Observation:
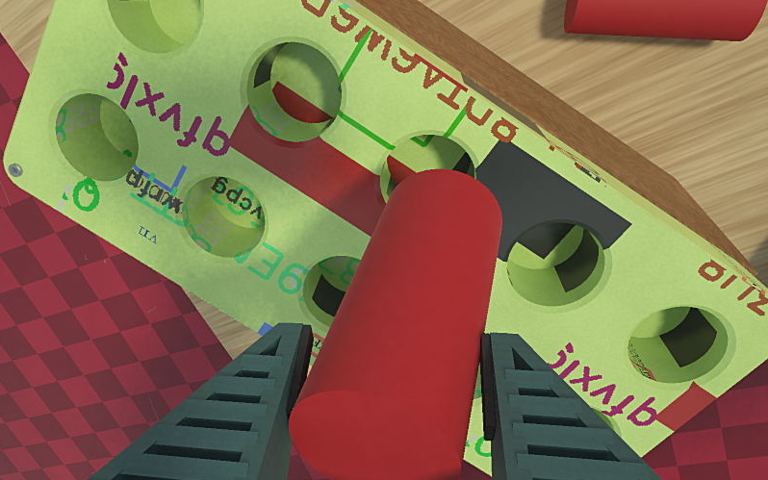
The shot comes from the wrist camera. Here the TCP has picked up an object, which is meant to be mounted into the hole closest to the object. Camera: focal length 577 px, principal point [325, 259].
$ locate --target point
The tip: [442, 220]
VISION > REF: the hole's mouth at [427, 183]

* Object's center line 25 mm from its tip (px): [419, 293]
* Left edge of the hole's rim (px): [379, 184]
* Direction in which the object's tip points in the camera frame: [0.32, -0.60, 0.74]
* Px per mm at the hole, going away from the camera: 3.6
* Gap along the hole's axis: 29.4 mm
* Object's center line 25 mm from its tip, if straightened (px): [444, 268]
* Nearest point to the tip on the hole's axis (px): [426, 222]
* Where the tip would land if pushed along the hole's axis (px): [440, 180]
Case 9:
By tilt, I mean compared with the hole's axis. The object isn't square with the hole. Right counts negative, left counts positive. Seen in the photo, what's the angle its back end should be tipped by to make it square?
-10°
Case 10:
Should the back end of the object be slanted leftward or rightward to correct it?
It should be slanted rightward.
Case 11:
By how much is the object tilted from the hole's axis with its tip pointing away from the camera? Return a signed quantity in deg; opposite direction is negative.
-13
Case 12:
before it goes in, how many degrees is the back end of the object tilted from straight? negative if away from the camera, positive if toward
-13°
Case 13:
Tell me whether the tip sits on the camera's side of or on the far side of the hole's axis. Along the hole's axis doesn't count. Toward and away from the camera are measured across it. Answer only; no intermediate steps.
Camera's side
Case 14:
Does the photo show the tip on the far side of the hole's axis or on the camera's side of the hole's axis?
Camera's side
